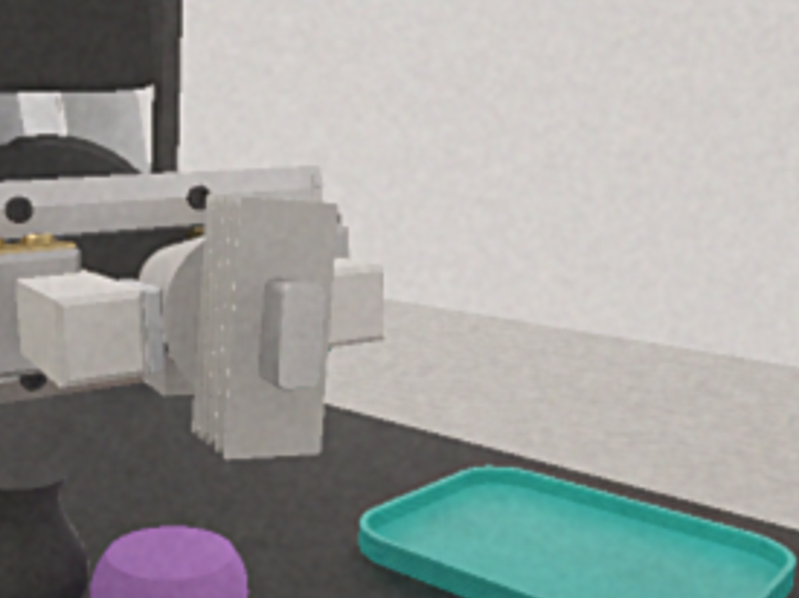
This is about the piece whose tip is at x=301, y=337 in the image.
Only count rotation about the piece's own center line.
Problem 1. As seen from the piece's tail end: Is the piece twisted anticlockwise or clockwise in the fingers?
anticlockwise

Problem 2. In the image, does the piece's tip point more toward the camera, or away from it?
toward

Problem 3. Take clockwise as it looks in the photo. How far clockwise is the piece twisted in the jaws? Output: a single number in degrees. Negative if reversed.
7
